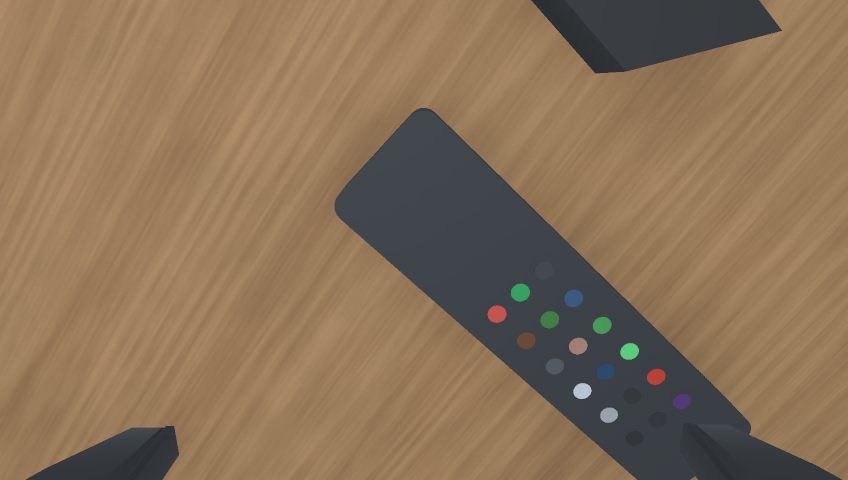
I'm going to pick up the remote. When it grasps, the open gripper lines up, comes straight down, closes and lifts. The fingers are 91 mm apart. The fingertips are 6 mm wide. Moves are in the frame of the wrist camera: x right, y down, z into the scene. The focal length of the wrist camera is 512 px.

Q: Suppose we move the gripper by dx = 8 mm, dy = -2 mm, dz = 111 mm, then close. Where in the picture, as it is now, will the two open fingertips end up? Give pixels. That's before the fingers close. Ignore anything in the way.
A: [331, 325] and [559, 324]

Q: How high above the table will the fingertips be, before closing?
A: 10 mm

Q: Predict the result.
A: A finger hits the remote on the way in.
